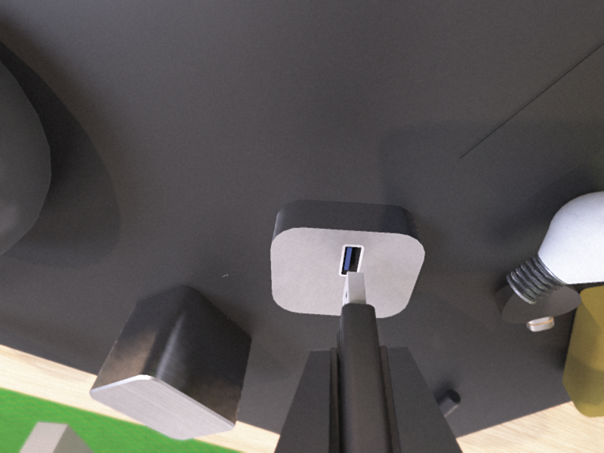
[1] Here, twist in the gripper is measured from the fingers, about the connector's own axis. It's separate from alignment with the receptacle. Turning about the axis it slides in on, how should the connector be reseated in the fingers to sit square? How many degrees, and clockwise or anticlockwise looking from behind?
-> 12 degrees anticlockwise
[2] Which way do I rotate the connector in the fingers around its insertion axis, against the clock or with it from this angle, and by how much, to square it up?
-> Against the clock, 12°
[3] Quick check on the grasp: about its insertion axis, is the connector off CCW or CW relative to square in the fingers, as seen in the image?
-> CW
